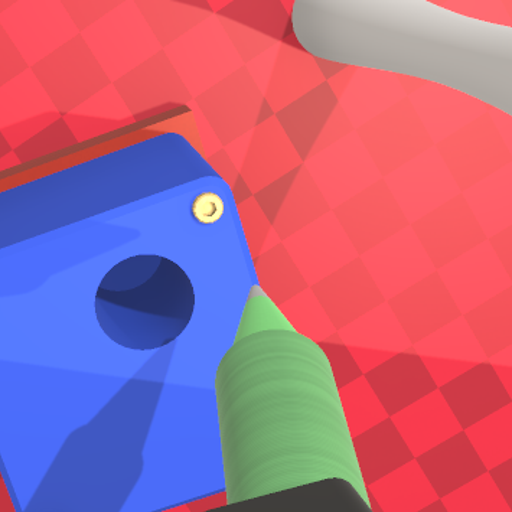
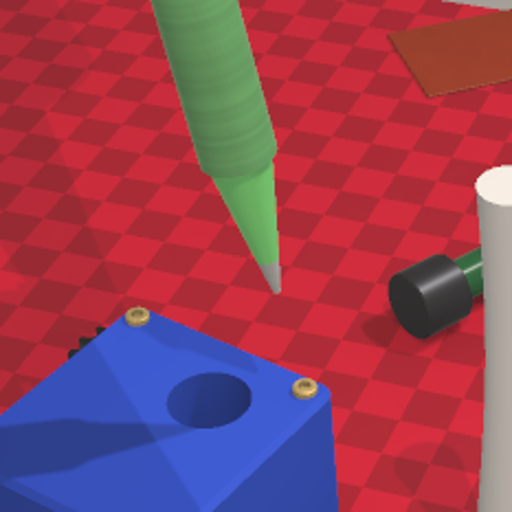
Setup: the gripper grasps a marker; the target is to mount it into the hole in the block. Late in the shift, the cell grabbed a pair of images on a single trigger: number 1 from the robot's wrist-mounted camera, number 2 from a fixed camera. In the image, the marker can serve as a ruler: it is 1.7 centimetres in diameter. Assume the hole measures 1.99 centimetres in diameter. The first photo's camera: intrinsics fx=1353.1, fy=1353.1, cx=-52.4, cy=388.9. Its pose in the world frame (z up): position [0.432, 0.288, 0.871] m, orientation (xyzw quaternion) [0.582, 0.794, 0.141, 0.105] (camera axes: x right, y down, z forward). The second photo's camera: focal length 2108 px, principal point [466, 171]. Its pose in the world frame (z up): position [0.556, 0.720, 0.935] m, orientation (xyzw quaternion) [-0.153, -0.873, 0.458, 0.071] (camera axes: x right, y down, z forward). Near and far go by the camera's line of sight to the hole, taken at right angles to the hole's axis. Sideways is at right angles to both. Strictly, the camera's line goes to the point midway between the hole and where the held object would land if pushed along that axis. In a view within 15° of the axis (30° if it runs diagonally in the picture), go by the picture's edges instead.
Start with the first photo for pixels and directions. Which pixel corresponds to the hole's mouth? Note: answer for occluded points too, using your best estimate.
[144, 302]
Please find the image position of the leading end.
[255, 289]
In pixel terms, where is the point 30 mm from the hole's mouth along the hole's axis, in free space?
[167, 350]
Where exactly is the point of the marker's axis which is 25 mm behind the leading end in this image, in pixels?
[267, 350]
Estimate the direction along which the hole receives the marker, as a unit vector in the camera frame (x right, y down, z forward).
[0.00, -0.35, 0.94]
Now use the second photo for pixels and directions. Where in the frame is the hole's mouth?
[209, 400]
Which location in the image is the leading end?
[277, 291]
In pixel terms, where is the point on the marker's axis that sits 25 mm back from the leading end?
[250, 198]
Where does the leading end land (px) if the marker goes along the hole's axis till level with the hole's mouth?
[287, 408]
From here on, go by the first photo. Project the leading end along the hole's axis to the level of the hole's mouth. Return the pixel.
[218, 240]
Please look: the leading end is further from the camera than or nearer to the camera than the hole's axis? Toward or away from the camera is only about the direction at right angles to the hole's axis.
nearer
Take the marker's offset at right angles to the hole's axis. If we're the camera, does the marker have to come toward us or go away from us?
away from us
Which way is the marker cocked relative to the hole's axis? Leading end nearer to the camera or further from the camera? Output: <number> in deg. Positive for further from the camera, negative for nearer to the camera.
-1
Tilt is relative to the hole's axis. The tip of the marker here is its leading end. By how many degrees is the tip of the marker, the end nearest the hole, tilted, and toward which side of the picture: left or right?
9° to the right
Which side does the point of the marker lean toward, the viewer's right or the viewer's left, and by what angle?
The viewer's right, 9°
